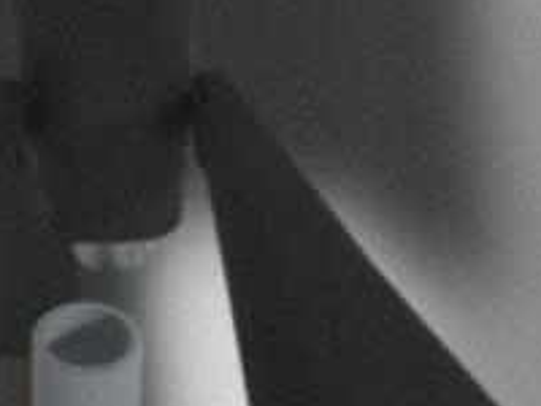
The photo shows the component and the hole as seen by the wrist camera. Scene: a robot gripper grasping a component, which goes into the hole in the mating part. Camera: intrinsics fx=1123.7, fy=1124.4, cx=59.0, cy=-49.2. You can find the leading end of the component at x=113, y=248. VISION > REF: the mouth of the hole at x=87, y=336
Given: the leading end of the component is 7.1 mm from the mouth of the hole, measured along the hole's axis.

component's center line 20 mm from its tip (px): x=108, y=129
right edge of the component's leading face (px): x=151, y=247
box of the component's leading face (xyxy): [75, 226, 151, 271]
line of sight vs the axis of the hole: 50°
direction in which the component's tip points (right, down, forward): [0.05, 0.94, 0.33]
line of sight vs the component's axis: 56°
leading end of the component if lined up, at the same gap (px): x=88, y=295
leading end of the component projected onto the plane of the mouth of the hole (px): x=111, y=287
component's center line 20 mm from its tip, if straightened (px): x=116, y=131
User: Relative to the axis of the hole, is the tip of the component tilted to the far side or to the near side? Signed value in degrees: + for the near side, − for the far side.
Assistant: +1
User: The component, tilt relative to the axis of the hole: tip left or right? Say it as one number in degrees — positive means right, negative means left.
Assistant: +3
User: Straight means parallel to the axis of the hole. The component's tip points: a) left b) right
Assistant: b
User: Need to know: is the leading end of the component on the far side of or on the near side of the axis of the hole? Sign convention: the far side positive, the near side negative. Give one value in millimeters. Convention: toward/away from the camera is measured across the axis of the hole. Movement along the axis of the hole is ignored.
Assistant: +11.1
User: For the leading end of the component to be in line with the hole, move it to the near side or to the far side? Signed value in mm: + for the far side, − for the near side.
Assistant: -11.1
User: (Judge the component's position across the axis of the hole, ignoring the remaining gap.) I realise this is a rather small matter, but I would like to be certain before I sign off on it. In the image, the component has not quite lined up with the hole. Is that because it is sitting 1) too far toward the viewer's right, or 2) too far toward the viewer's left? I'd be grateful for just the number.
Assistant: 1
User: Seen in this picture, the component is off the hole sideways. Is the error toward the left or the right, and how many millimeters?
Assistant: Toward the right, 3.4 mm
